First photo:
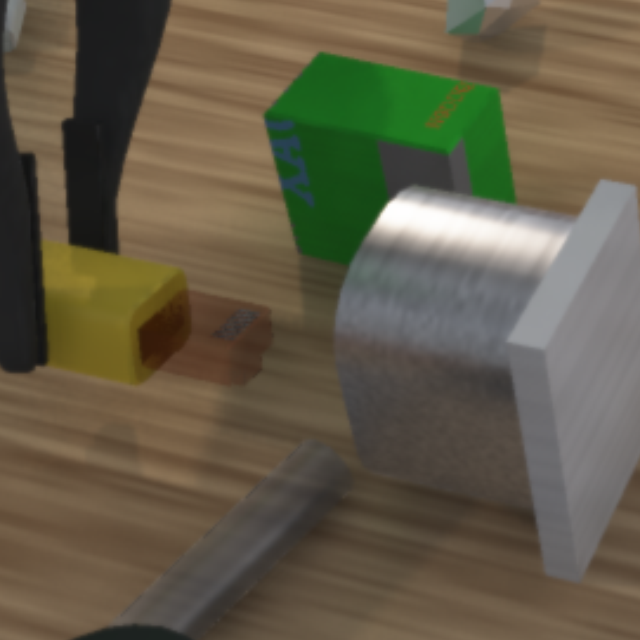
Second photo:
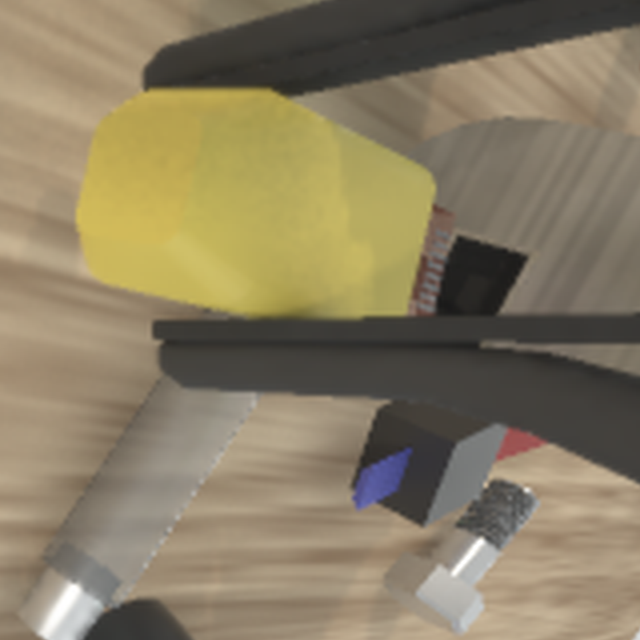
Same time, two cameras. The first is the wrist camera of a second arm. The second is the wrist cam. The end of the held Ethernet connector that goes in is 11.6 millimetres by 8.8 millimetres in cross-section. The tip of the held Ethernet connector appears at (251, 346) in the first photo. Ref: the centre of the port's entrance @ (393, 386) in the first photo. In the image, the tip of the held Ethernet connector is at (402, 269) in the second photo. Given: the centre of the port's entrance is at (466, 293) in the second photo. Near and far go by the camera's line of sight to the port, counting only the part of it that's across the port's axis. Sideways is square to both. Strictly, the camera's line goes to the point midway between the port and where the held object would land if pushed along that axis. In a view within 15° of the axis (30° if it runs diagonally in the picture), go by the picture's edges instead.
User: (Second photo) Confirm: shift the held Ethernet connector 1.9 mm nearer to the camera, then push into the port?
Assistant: Not yet. That move goes the wrong way. Twist the held Ethernet connector 13 deg clockwise, as seen from its tail end. Move the held Ethernet connector 1.9 mm further from the camera. Then push it straight in.
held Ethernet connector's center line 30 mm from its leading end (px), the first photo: (73, 307)
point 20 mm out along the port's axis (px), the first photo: (269, 359)
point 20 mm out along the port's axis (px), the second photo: (391, 267)
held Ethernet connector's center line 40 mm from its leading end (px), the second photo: (181, 192)
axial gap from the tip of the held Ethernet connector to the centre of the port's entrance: 22.6 mm
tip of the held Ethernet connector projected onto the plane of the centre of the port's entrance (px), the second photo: (487, 299)
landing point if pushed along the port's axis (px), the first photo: (391, 376)
